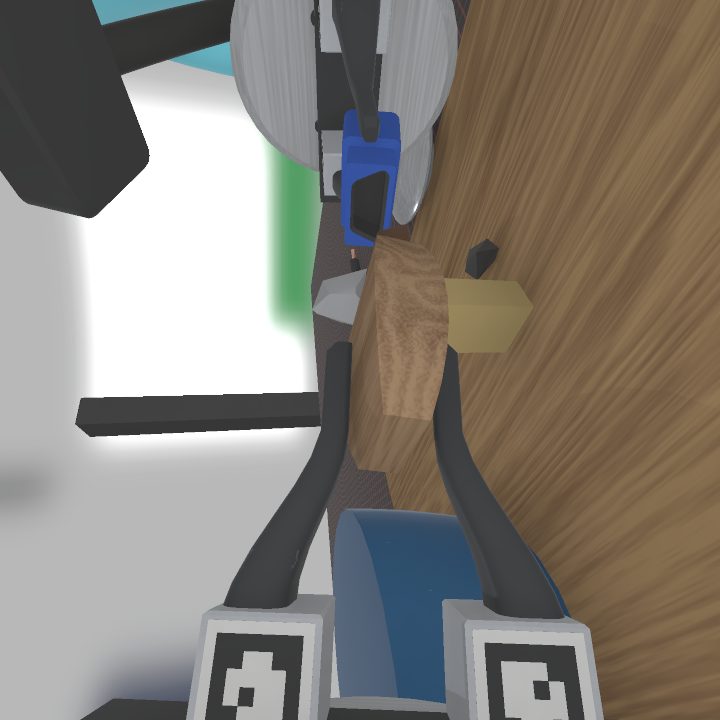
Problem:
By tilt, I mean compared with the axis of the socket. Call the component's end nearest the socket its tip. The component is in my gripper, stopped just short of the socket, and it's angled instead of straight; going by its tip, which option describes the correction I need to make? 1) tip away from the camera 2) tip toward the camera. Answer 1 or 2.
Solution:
2
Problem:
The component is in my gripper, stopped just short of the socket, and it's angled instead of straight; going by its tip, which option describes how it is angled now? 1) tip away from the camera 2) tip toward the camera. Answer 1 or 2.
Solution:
1
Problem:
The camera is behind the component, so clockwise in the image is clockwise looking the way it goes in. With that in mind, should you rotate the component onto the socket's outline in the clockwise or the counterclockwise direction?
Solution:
Rotate it in the counterclockwise direction.
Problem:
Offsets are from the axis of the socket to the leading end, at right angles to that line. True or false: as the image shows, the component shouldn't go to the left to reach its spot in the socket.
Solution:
False
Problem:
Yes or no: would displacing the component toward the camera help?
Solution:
Yes
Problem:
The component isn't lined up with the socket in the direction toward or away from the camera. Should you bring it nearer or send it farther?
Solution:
Nearer
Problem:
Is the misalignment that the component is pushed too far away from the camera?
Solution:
Yes
